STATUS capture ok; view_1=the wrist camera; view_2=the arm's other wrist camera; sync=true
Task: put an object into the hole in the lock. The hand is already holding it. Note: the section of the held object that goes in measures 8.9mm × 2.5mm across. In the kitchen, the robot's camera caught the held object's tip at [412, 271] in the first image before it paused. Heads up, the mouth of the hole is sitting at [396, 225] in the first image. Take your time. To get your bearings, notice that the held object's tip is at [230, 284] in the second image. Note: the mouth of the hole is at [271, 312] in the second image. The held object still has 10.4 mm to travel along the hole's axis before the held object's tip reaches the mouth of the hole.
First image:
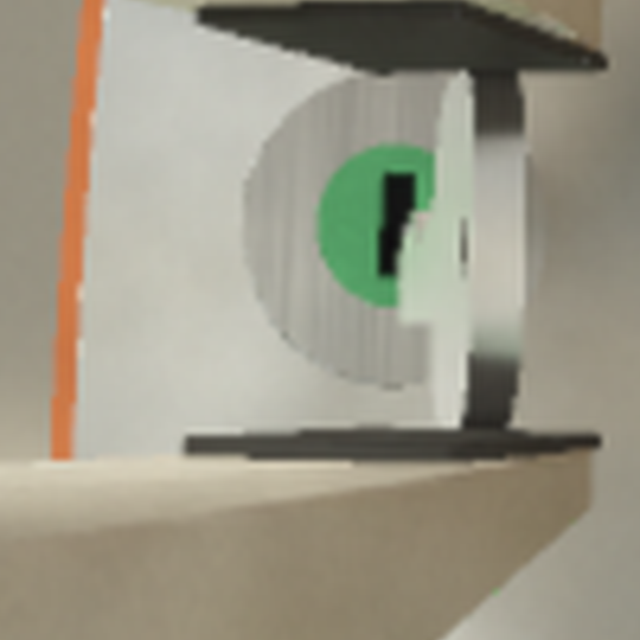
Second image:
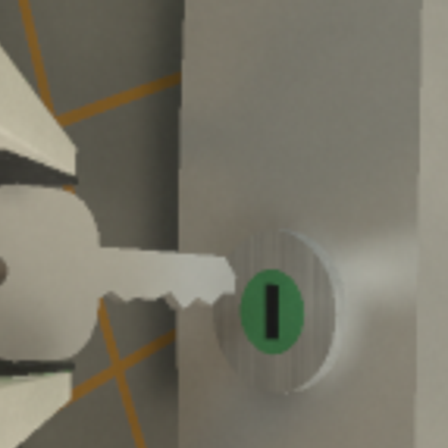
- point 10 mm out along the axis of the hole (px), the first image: [412, 213]
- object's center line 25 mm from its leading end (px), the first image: [444, 261]
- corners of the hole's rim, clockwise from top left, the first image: [382, 170], [417, 173], [410, 280], [376, 278]
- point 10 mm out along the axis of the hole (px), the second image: [232, 314]
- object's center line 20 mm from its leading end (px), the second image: [146, 280]
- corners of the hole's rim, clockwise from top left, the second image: [264, 283], [278, 284], [278, 340], [264, 339]
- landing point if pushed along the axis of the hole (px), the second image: [270, 283]
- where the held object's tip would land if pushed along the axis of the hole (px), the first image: [396, 281]
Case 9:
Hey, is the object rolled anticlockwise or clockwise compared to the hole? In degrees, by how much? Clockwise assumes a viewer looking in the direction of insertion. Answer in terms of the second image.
2.4° anticlockwise
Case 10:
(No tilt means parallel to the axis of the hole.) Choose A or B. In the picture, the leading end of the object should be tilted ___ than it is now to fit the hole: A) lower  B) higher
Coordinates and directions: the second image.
B
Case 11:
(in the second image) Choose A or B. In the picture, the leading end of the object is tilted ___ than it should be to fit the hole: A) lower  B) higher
A
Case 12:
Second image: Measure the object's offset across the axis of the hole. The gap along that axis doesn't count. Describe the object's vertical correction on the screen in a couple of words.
Move it down
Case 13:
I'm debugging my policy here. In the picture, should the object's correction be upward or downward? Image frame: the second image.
Downward
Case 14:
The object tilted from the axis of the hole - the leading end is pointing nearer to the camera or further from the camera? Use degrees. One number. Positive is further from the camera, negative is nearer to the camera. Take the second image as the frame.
2.6
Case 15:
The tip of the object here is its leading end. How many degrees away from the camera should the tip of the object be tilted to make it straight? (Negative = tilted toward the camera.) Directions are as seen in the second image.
-2.6°
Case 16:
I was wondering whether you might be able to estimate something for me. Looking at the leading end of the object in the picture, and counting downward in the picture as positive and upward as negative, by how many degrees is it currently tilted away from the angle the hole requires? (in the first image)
-3.4°
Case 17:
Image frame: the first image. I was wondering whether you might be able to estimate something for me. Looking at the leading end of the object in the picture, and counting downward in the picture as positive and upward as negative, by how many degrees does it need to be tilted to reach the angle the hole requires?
+3.4°
